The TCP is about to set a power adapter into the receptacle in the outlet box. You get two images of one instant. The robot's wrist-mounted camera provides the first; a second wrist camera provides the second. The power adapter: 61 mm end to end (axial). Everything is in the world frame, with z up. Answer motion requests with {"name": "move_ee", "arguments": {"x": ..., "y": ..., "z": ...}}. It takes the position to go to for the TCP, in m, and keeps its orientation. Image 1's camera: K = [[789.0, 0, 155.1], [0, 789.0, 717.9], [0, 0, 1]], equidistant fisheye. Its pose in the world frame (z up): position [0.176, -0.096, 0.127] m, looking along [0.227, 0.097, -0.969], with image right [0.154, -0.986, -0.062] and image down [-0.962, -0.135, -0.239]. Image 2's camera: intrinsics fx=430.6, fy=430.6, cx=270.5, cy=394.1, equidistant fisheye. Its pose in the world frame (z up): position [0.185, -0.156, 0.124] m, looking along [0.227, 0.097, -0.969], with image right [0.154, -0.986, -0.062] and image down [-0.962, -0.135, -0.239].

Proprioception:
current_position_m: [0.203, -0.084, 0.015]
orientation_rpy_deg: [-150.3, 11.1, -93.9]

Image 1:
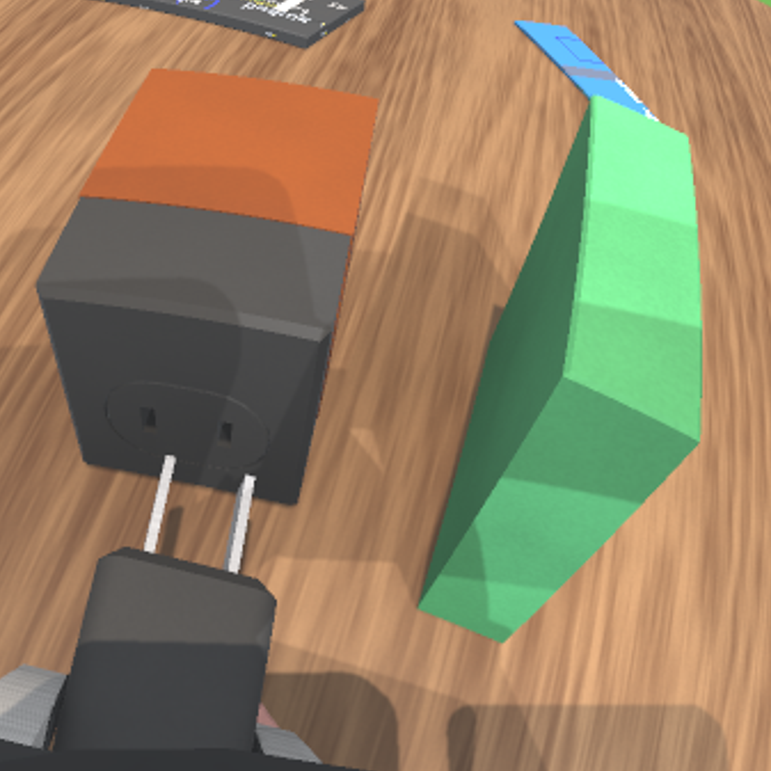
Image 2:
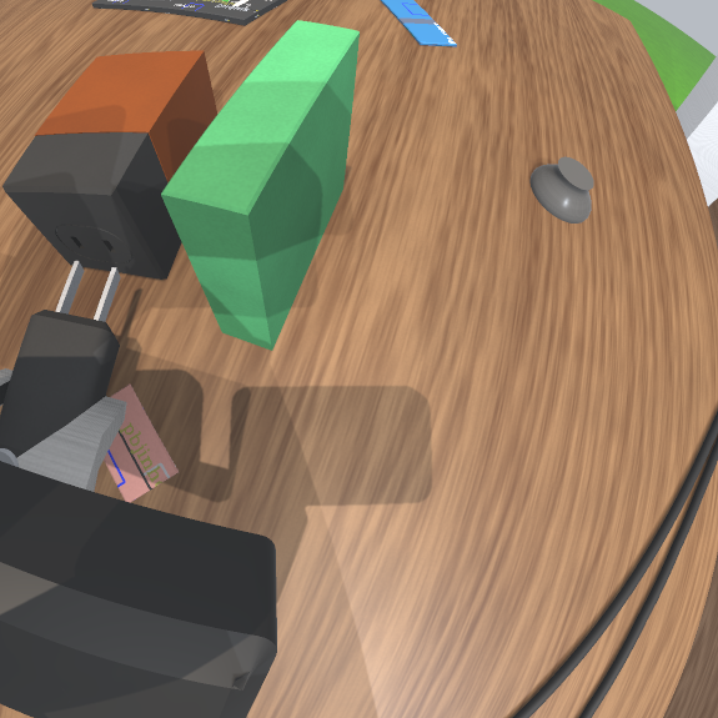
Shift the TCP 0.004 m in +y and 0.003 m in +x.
{"name": "move_ee", "arguments": {"x": 0.206, "y": -0.080, "z": 0.015}}
